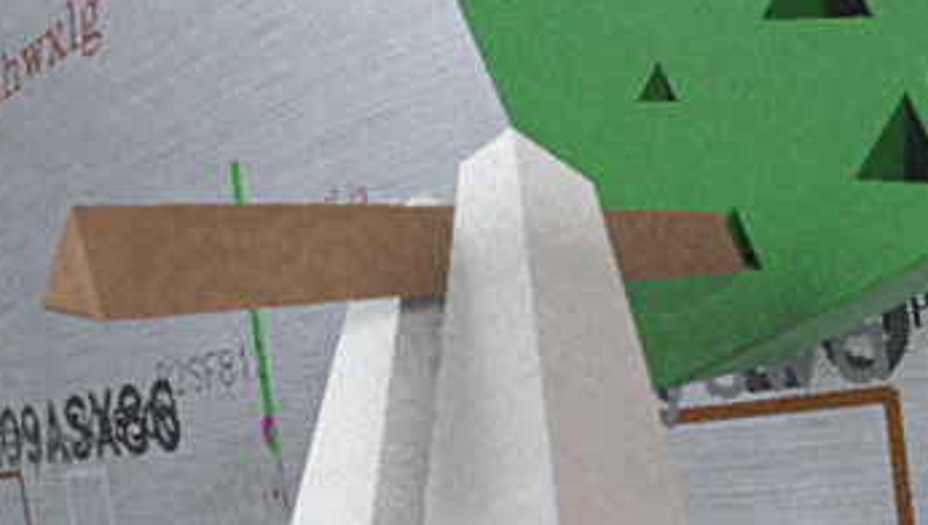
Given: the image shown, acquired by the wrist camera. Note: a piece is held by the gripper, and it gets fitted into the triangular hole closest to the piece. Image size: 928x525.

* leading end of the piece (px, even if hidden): (719,250)
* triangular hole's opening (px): (730,247)
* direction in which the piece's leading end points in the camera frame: [0.64, -0.09, 0.76]
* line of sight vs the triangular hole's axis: 27°
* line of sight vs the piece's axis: 27°
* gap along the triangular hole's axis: 8.6 mm
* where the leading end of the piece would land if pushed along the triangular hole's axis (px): (751,249)
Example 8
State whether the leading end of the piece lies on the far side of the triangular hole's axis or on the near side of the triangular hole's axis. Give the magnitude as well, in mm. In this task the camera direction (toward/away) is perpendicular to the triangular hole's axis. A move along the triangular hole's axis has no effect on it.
2.8 mm to the near side
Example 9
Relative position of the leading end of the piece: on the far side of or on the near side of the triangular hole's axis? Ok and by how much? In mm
2.8 mm to the near side
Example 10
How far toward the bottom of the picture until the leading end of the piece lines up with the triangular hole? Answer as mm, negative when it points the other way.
-0.3
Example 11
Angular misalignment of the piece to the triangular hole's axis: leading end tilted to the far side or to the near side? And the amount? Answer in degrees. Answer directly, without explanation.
0°
